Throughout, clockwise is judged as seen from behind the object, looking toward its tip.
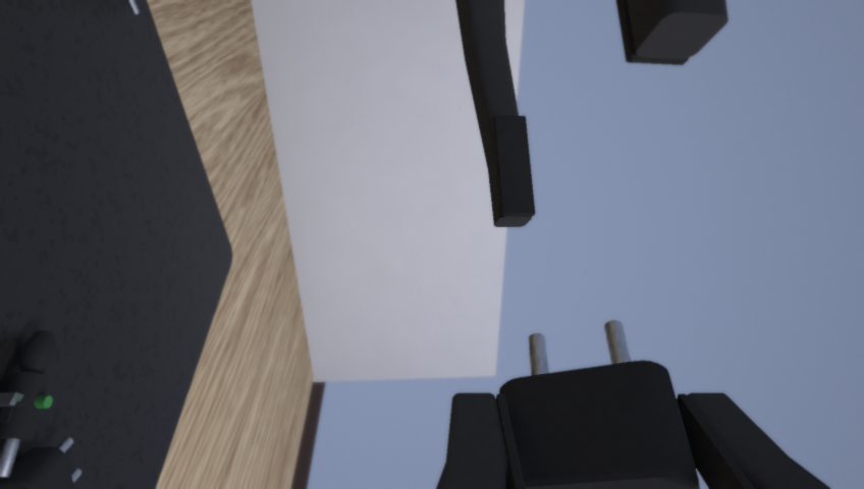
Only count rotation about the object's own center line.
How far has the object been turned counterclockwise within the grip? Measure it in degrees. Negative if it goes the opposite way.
23
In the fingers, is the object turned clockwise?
no
